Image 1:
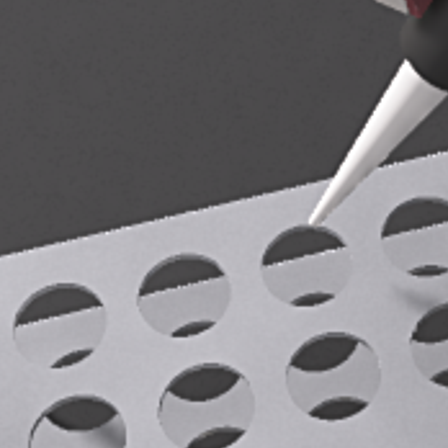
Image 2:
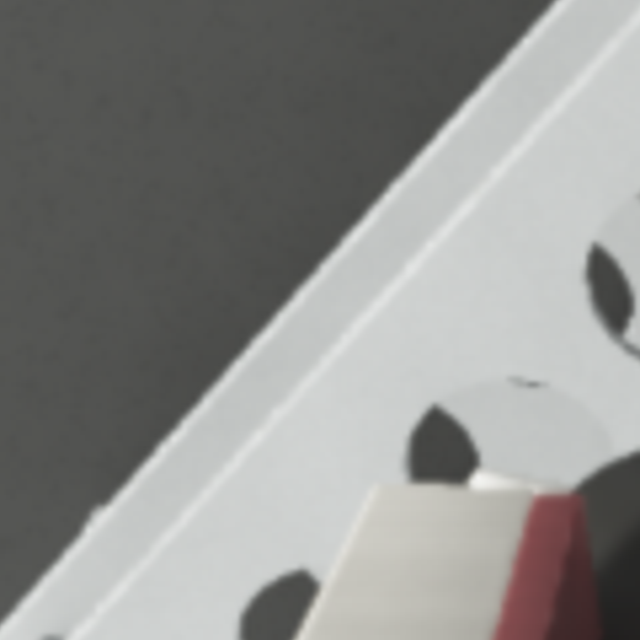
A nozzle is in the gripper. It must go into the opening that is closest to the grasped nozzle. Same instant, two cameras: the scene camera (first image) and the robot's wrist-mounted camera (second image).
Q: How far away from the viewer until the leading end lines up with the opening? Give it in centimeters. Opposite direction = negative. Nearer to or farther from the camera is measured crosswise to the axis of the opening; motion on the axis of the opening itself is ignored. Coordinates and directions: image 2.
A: 0.44

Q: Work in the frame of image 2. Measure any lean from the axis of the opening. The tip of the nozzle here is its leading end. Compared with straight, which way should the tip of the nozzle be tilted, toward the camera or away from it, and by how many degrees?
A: Toward the camera, 29°

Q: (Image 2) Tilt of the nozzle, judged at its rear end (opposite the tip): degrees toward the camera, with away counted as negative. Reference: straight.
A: 29°

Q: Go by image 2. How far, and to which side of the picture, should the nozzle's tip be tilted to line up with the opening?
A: 13° to the right
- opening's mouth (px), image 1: [306, 265]
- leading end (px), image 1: [313, 223]
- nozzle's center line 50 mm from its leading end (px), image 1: [434, 67]
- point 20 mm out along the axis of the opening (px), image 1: [299, 214]
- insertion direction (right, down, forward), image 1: [0.00, 0.63, 0.78]
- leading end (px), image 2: [485, 482]
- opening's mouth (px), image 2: [511, 470]
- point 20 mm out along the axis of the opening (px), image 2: [486, 611]
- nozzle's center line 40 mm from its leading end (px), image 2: [613, 562]
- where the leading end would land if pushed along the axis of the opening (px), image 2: [497, 424]
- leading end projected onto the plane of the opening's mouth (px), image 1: [317, 245]

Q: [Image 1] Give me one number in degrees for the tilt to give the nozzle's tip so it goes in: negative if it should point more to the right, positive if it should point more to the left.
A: -31°

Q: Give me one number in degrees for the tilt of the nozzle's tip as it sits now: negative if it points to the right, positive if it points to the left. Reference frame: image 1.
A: +31°
